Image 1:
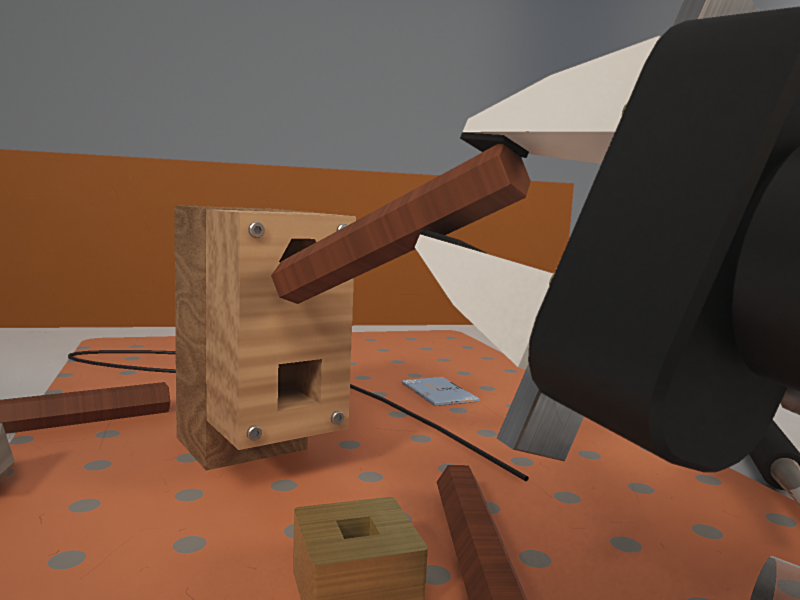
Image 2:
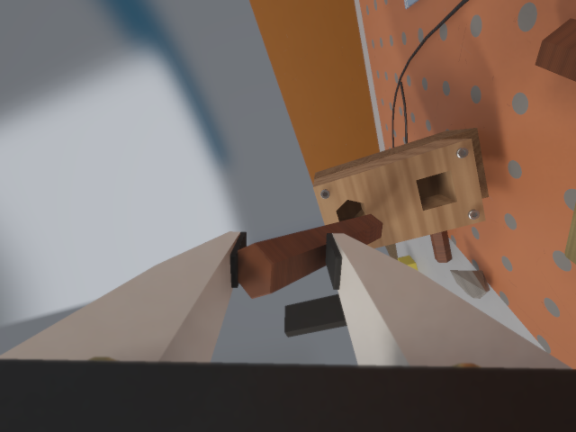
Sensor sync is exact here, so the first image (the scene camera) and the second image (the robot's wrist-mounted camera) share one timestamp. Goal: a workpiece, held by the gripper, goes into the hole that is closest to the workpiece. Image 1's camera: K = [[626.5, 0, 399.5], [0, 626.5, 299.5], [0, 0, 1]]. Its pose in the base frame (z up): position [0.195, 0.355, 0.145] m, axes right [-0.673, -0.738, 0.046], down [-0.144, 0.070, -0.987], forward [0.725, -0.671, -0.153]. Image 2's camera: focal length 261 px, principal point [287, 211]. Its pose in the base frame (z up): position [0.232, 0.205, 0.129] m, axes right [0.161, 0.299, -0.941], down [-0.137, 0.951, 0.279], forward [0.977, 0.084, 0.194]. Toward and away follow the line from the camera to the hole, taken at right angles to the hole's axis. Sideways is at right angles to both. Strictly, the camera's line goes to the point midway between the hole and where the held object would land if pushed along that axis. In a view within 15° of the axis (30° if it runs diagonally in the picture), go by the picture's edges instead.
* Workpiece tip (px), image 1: [288, 283]
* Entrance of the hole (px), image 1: [302, 260]
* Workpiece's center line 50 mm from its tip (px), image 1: [396, 228]
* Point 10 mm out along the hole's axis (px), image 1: [316, 263]
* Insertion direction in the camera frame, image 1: [-0.58, -0.15, 0.80]
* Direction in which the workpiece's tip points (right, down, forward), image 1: [-0.74, 0.31, 0.59]
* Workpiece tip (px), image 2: [369, 228]
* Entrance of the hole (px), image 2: [351, 214]
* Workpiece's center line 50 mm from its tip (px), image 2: [325, 244]
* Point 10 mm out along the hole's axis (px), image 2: [354, 219]
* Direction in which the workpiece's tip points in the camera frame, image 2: [0.60, -0.08, 0.80]
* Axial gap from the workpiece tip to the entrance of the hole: 6.0 mm
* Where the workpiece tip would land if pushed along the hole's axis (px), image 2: [367, 224]
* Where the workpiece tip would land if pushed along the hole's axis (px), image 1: [281, 280]

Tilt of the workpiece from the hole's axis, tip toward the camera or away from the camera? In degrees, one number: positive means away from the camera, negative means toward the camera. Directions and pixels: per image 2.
+22

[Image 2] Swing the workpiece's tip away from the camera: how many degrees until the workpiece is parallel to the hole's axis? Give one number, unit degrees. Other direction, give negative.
-22

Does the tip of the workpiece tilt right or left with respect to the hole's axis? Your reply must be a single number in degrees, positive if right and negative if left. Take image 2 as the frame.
+22

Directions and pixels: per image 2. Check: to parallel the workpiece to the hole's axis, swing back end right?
Yes

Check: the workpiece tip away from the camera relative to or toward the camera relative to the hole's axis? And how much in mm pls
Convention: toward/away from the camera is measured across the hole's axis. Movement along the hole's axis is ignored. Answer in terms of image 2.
Away, 9.3 mm

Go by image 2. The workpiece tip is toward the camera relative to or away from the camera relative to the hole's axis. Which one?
Away

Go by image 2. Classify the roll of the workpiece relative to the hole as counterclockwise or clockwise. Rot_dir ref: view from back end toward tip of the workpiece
Clockwise

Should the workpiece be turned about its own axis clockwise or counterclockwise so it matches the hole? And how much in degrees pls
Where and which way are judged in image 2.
Counterclockwise, 20 degrees

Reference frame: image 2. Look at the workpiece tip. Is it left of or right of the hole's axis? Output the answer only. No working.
Right

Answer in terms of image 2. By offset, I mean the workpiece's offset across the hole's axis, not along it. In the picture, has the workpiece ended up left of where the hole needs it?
No
